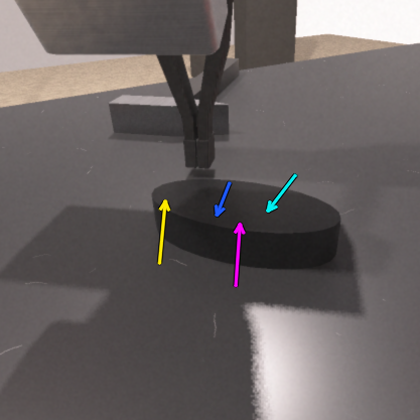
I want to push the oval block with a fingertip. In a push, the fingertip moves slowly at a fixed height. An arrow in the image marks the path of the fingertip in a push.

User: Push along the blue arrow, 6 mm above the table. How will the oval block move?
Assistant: It slides, and turns counterclockwise by about 15° (seen from above).

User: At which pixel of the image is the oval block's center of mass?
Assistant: (240, 220)

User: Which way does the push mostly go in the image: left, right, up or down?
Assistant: down

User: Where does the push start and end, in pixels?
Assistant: From (229, 183) to (216, 215)
